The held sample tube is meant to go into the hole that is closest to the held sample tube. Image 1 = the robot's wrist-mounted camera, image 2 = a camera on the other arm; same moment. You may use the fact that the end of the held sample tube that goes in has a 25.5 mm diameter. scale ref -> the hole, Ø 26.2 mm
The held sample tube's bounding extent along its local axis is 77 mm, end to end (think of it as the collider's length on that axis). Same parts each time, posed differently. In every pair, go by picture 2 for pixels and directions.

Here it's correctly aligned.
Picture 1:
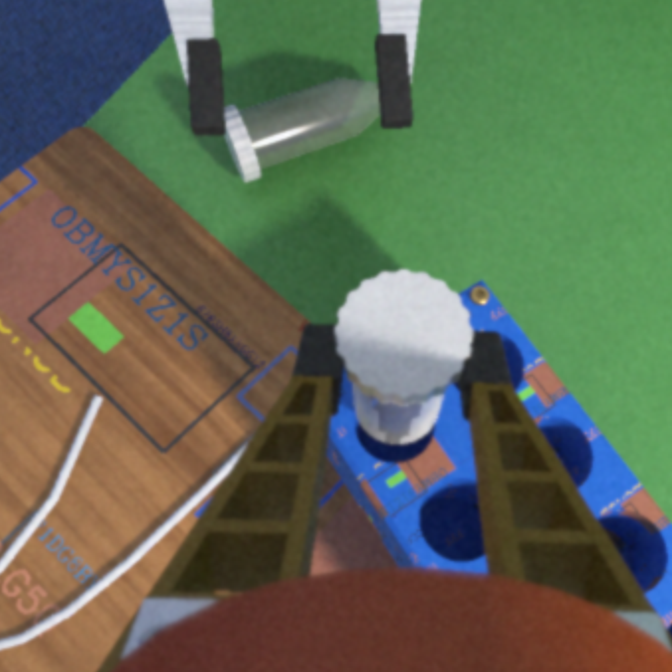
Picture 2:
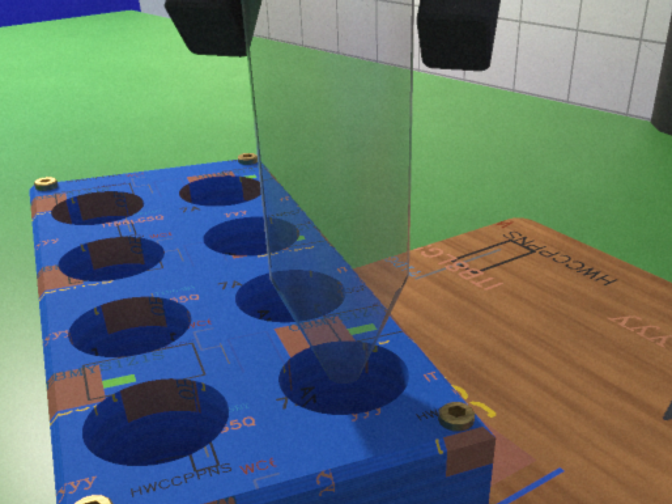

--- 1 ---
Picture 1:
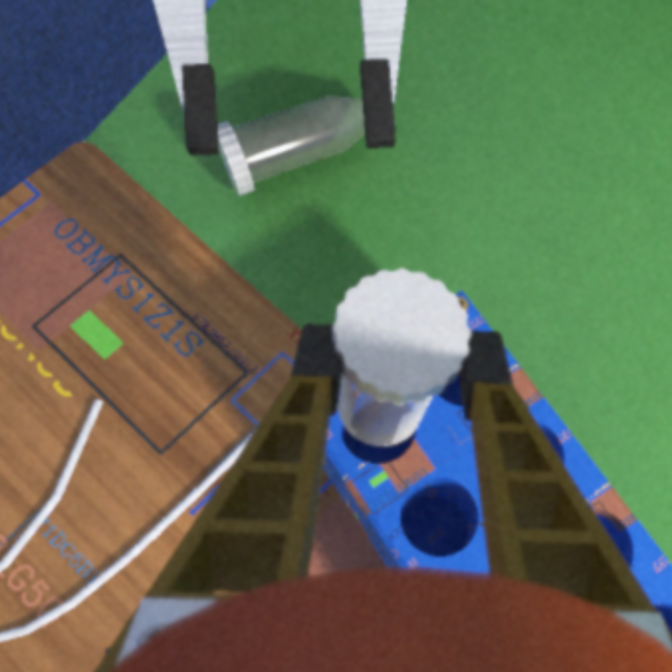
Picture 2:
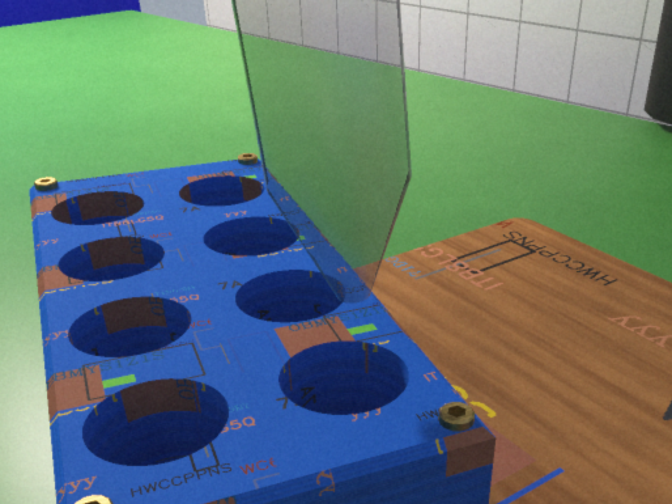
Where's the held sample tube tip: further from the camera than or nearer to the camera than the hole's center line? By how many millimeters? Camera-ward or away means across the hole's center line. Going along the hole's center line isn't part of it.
further, 3.9 mm
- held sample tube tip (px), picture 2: (353, 295)
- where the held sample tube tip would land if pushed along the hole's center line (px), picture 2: (355, 364)
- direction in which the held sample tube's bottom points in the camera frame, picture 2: [0.08, 0.81, 0.59]

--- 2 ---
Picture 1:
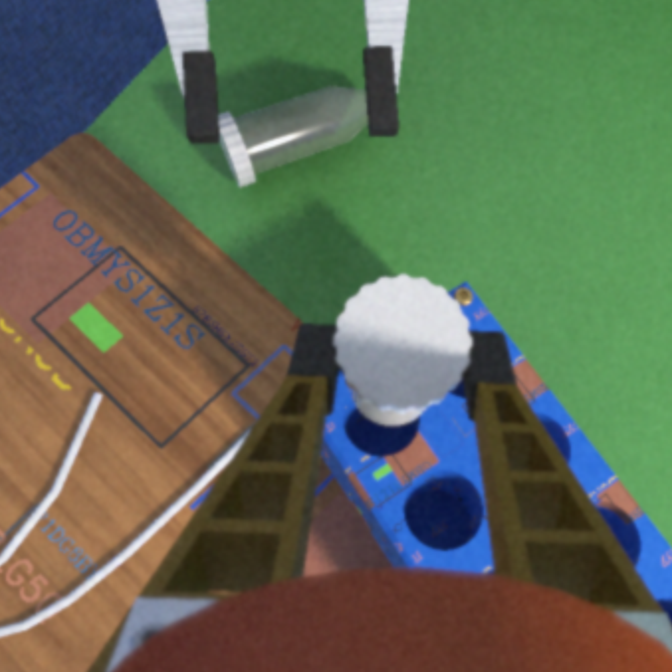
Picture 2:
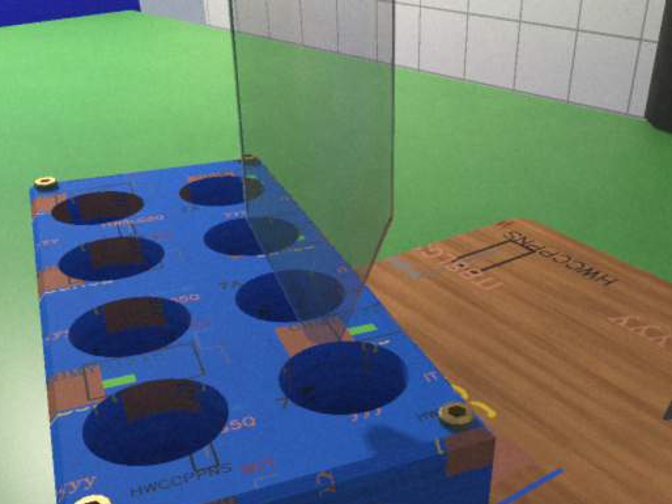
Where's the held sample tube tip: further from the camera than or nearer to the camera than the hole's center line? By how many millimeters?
nearer, 3.8 mm
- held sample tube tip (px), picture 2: (324, 337)
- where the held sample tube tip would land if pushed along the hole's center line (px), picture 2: (327, 387)
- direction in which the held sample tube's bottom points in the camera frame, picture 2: [-0.01, 0.89, 0.46]

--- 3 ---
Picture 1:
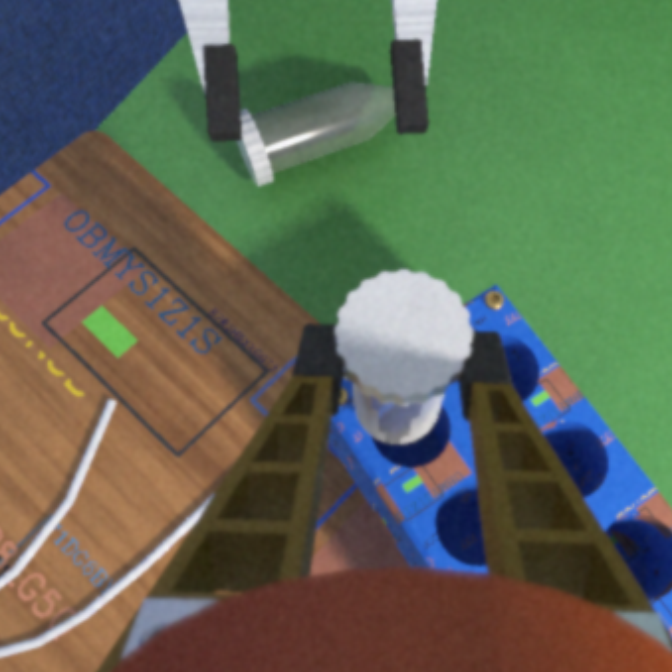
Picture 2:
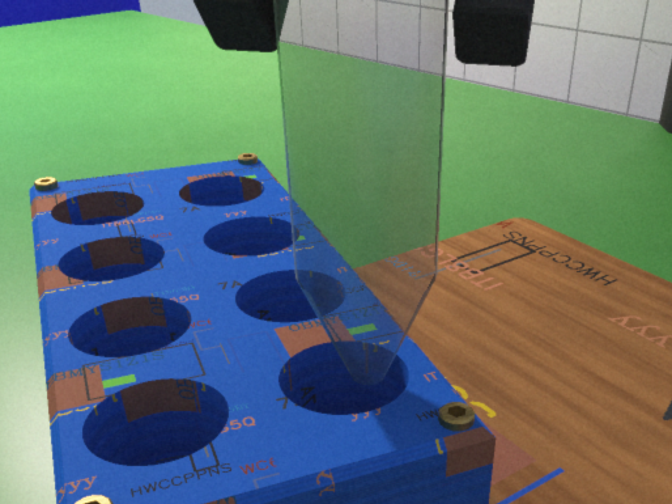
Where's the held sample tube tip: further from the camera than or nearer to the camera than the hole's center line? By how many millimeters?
nearer, 2.4 mm
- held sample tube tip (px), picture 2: (368, 375)
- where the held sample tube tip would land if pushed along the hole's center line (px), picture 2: (368, 381)
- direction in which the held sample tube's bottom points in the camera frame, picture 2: [-0.01, 0.81, 0.59]

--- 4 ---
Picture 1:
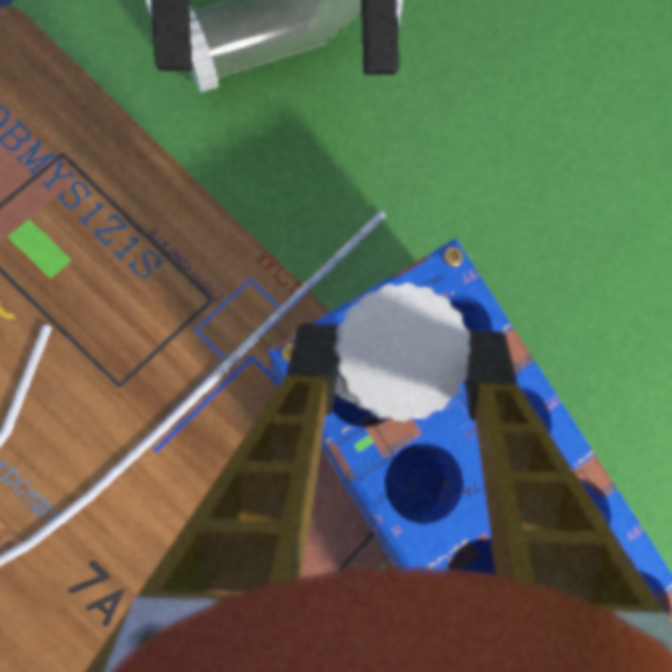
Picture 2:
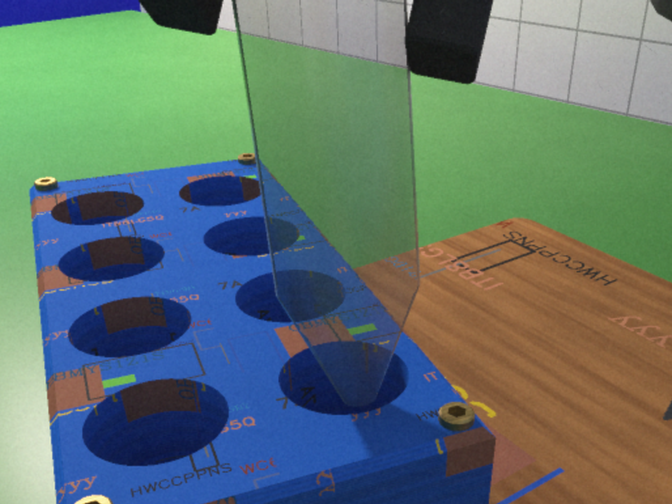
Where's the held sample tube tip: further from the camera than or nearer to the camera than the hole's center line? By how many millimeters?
nearer, 8.8 mm
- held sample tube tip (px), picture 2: (359, 398)
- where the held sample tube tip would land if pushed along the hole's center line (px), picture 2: (359, 400)
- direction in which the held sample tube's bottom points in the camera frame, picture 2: [0.06, 0.87, 0.49]
